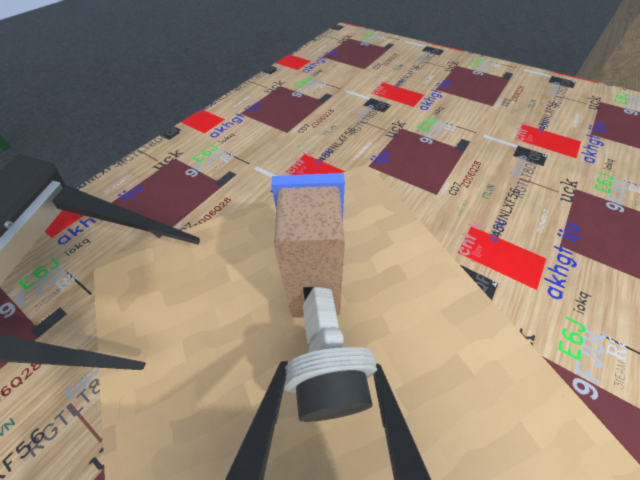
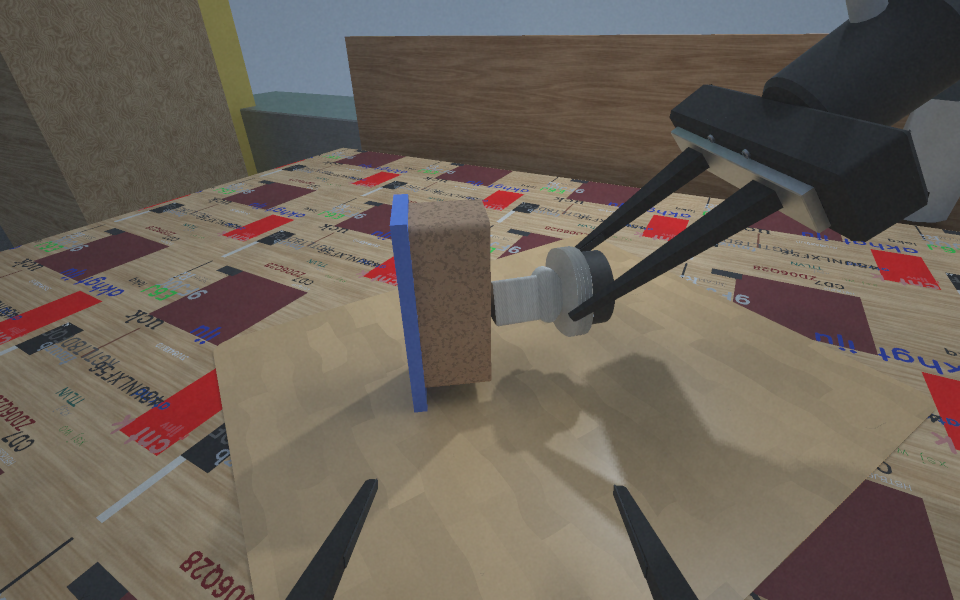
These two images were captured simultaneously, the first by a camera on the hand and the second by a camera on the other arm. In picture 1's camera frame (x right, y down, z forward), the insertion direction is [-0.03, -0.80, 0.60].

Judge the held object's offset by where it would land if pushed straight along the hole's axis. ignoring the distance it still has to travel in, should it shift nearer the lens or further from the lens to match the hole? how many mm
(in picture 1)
further from the lens, 6.8 mm

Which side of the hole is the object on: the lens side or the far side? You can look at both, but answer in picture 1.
the lens side

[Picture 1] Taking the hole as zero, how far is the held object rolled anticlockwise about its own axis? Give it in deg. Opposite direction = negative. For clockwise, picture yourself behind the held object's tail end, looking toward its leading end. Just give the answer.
-20

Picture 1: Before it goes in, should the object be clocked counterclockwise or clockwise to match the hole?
counterclockwise

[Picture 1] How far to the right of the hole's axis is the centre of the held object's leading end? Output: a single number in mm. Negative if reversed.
2.0

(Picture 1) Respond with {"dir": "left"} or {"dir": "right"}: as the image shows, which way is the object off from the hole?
{"dir": "right"}

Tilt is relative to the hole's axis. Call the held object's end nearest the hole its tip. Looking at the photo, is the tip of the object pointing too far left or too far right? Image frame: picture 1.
It's pointing too far left.

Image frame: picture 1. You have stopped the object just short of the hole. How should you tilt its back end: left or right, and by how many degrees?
Left, 7°

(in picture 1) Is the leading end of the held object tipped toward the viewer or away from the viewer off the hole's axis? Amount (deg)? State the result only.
0°
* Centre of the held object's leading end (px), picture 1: (317, 296)
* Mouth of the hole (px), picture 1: (314, 295)
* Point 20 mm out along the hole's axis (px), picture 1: (314, 323)
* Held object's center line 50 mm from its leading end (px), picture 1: (329, 375)
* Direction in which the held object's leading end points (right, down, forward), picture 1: [-0.15, -0.78, 0.60]
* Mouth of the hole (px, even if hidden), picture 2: (486, 314)
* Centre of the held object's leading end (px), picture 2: (491, 302)
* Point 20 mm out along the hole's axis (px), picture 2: (519, 311)
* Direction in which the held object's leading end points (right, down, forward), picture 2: [-0.97, 0.14, -0.20]
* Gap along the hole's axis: 3.7 mm
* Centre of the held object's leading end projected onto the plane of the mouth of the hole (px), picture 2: (485, 302)
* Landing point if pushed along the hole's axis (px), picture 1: (317, 291)

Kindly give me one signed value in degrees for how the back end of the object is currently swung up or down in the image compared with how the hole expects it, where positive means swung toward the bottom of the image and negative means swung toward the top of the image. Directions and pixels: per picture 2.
-4°

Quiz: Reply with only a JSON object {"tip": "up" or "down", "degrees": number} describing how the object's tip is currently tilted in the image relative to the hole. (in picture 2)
{"tip": "down", "degrees": 4}
